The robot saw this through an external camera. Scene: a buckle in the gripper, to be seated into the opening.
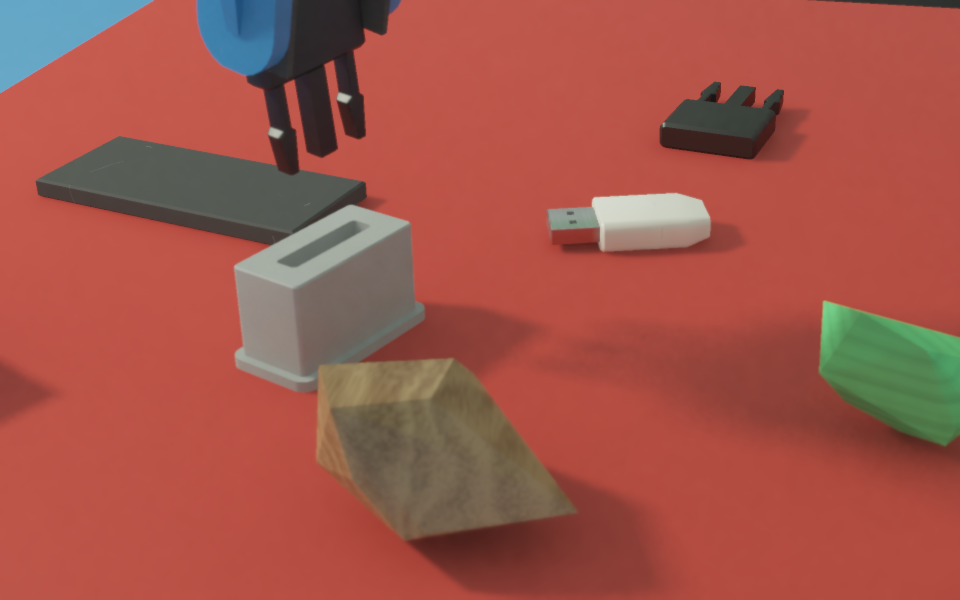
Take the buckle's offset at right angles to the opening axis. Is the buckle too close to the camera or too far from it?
Too far
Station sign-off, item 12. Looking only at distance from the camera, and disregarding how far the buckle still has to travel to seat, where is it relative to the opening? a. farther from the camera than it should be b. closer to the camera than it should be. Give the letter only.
a
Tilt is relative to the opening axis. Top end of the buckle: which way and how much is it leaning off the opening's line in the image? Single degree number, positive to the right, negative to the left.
-4°
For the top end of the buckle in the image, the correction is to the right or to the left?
right
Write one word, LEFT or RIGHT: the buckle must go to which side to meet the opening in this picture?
LEFT
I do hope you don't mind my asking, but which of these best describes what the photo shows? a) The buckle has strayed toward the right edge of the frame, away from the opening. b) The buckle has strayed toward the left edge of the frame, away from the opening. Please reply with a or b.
a
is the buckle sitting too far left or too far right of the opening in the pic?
too far right
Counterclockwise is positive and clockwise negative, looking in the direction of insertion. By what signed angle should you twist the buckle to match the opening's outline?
+6°
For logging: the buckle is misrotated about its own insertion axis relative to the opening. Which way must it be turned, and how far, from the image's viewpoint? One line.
counterclockwise 6 degrees
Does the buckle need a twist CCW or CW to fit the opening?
It needs a 6° twist CCW.
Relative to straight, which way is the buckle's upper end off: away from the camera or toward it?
Its upper end is off toward the camera.
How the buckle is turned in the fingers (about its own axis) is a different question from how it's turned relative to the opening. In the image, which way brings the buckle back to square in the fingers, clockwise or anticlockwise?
anticlockwise
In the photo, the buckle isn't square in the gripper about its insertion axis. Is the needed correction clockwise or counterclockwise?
Counterclockwise
